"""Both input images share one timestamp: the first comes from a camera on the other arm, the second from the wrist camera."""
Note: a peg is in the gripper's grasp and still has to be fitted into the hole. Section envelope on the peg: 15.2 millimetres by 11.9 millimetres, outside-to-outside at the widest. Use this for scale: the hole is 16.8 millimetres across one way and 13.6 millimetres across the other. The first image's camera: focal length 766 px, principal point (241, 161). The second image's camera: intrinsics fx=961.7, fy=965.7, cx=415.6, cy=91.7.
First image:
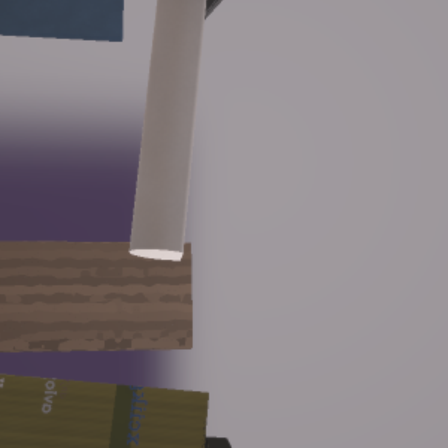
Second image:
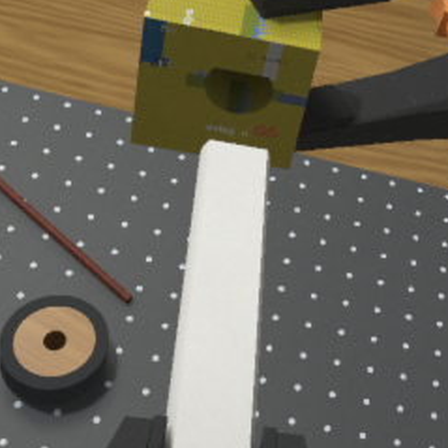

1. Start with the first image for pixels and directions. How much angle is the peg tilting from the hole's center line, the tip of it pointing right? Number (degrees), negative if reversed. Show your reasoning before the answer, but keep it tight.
Tip at (162, 255)
50 mm back along its center line: (182, 51)
If it were straight, that would be at (185, 56)
The difference has a component of 3.1 px left
At about 4.08 px/mm, that's 3.1 / 4.08 = 0.8 mm
Its tail end leans asin(0.8 / 50) = 1° that way, so its tip points right
Answer: 1

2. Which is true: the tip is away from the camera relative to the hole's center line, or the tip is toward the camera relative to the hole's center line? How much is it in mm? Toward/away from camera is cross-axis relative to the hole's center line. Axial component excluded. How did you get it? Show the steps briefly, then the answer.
The first image: tip at (162, 255), hole at (123, 387)
The second image: tip at (235, 158), hole at (238, 88)
Let g be the gap along the axis, d the offset away from the first image's camera, and s the offset to the right in the first image
s ≈ 5.2 mm
In the first image it looks 29.4 mm out along the axis: 1.0 g - 0.03 d = 29.4
In the second image it looks 1.8 mm across the axis (right is positive): -1.0 d + 0.08 s = 1.8
Solving: g = 29.4 mm, d = -1.4 mm
Answer: toward, 1.4 mm

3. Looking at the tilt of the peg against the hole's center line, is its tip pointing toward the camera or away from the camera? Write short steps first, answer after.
Tip at (162, 255)
50 mm back along its center line: (182, 51)
If it were straight, that would be at (185, 56)
The difference has a component of 4.7 px toward the camera
At about 1.8 px/mm, that's 4.7 / 1.8 = 2.6 mm
Its tail end leans asin(2.6 / 50) = 3° that way, so its tip points away from the camera
Answer: away

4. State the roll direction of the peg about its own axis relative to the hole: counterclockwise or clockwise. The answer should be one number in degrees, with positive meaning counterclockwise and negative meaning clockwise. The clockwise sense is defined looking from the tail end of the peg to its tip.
-3

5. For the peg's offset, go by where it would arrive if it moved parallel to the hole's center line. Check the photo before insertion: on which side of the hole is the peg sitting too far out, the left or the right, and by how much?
The right, 5.2 mm

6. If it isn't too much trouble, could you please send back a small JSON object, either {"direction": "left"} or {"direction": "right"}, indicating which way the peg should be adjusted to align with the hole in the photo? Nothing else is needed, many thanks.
{"direction": "left"}
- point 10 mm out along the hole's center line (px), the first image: (129, 340)
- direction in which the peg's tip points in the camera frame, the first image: [-0.07, 0.96, -0.27]
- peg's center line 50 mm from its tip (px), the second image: (216, 357)
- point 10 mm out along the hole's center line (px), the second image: (234, 115)
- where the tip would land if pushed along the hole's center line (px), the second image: (248, 74)
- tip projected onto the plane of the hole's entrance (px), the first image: (147, 389)
